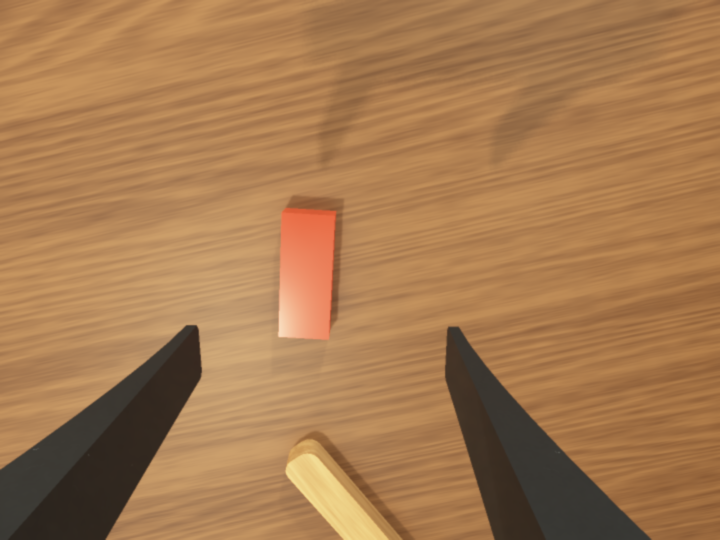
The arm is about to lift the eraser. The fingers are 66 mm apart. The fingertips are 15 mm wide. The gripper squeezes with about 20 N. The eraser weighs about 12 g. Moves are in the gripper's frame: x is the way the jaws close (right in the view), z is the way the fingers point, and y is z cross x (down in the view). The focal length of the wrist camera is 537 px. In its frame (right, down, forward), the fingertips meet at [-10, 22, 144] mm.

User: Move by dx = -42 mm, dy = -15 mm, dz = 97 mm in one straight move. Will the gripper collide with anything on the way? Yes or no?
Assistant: Yes
